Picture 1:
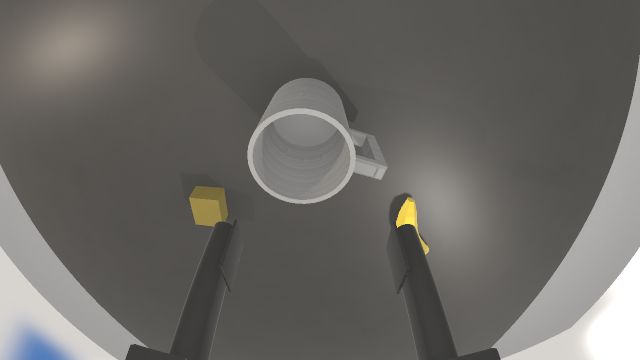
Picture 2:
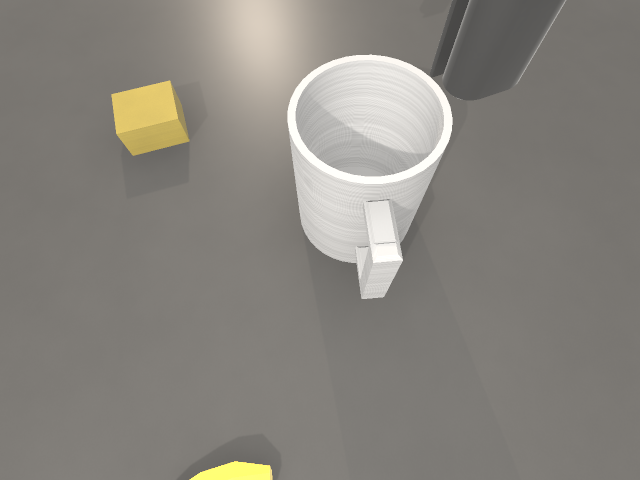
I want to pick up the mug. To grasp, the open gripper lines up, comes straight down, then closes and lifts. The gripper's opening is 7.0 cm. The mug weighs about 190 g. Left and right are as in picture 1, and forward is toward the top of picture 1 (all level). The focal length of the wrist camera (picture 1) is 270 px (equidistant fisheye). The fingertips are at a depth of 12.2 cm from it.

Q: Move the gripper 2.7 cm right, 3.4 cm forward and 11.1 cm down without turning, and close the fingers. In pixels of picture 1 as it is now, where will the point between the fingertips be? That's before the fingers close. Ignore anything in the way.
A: [351, 94]

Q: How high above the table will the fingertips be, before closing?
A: 4.2 cm

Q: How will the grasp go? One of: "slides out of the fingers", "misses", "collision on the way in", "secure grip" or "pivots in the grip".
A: collision on the way in

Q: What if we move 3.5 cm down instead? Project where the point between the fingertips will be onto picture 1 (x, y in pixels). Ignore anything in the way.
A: [315, 191]

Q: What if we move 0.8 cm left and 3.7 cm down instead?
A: [301, 189]

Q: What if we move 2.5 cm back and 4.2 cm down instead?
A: [315, 216]

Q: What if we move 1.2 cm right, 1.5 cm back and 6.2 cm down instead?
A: [334, 186]

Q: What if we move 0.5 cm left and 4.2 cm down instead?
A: [306, 184]

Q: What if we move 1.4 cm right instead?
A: [344, 235]

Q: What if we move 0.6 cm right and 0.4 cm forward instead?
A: [328, 229]

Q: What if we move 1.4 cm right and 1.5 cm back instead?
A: [343, 256]
